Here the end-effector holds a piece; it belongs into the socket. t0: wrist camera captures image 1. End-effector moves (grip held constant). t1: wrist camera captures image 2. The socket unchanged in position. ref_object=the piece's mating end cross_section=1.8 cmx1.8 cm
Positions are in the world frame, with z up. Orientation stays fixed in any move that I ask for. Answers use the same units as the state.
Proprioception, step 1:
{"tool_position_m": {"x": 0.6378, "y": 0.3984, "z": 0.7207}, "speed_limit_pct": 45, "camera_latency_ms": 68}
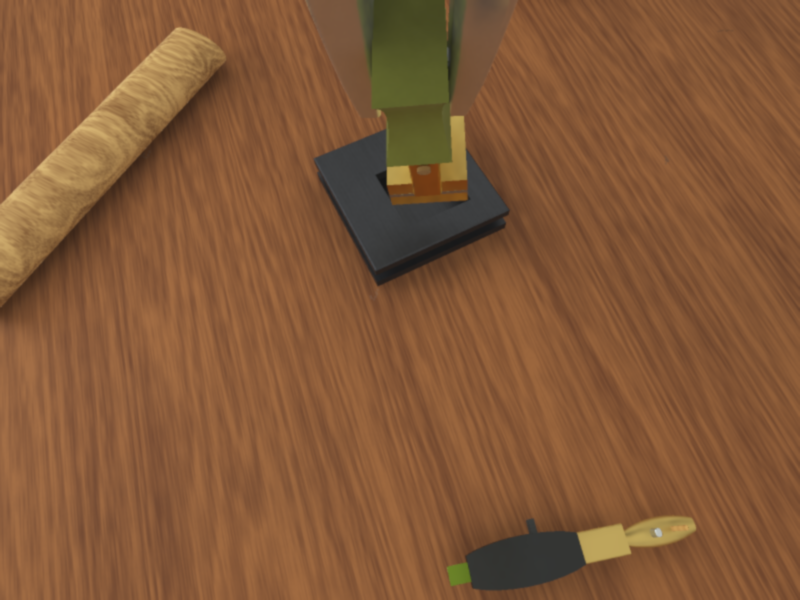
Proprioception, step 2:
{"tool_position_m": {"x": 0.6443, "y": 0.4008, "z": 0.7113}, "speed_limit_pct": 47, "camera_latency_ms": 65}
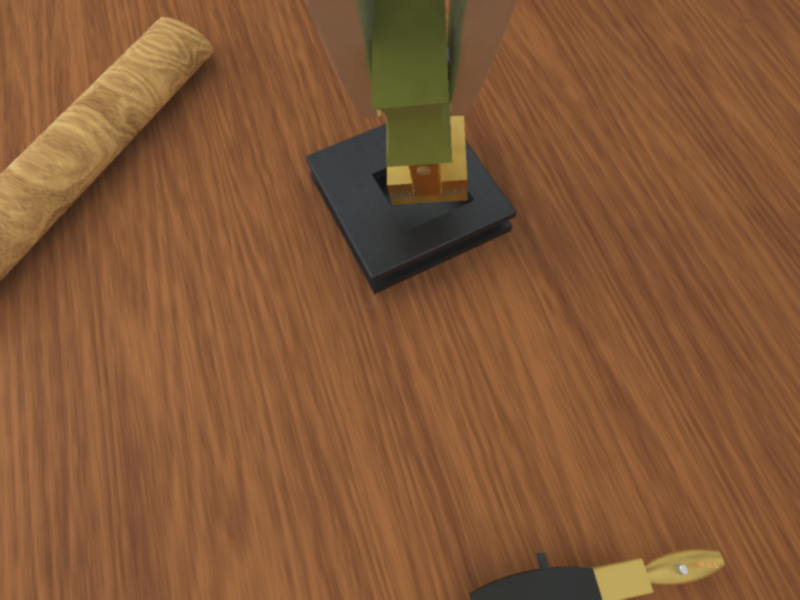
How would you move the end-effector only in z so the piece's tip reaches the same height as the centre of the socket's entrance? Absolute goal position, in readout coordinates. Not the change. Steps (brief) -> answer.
Now at {"x": 0.6443, "y": 0.4008, "z": 0.7113}
Move by {"x": 0.0000, "y": 0.0000, "z": -0.0117}
x: 0.6443 + 0.0000 = 0.6443
y: 0.4008 + 0.0000 = 0.4008
z: 0.7113 - 0.0117 = 0.6996
Final answer: {"x": 0.6443, "y": 0.4008, "z": 0.6996}

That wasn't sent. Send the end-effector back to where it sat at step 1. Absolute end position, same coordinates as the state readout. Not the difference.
{"x": 0.6378, "y": 0.3984, "z": 0.7207}

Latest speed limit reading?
47%
